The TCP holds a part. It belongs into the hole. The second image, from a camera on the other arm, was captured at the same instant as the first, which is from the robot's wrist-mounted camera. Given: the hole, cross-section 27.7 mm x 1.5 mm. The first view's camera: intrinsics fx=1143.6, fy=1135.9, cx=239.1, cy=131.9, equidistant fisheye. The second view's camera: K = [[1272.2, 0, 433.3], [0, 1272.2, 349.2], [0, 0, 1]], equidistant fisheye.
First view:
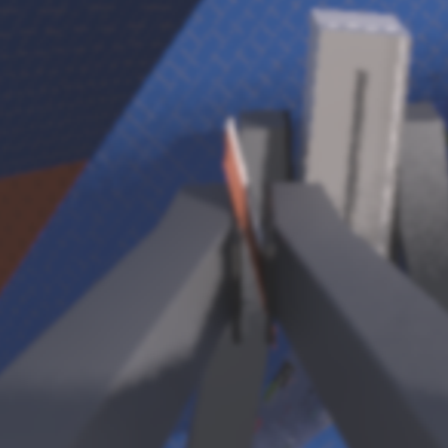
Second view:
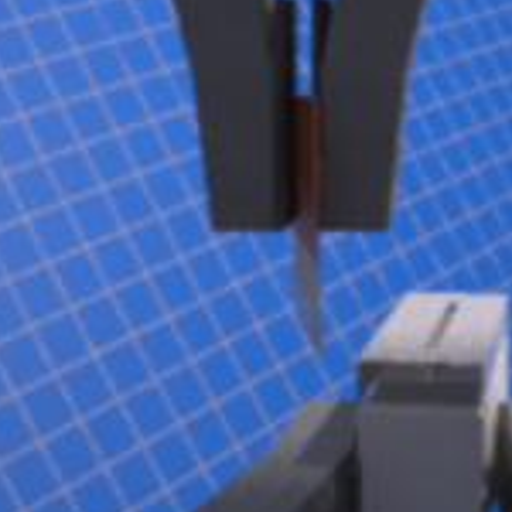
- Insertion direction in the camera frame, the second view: [0.00, 0.97, 0.23]
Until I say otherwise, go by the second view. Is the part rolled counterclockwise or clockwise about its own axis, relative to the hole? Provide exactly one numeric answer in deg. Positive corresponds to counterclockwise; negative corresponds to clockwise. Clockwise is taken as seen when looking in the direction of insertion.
18
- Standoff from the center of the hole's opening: 0 mm
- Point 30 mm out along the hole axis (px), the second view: (442, 76)
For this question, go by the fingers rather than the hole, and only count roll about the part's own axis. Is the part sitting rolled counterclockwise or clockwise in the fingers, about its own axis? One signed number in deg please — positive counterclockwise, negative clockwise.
13
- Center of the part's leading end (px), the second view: (307, 330)
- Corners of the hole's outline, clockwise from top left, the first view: (357, 72), (367, 72), (349, 246), (340, 246)
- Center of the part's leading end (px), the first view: (250, 196)
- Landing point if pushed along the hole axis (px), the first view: (250, 196)
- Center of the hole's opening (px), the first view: (353, 161)
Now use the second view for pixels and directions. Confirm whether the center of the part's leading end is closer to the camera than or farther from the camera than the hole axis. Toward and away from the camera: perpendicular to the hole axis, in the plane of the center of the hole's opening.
Closer
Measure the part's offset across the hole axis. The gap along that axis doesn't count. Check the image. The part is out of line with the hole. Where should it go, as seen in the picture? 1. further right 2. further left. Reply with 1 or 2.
1
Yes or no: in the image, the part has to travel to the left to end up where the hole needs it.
No
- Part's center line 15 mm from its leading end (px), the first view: (250, 226)
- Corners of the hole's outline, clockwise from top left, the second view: (447, 302), (458, 302), (433, 349), (420, 348)
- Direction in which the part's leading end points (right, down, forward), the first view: [0.01, -0.23, 0.97]
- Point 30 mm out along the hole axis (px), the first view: (375, 221)
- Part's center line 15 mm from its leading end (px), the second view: (305, 204)
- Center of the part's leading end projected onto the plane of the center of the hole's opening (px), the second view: (307, 331)
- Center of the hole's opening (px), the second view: (441, 323)
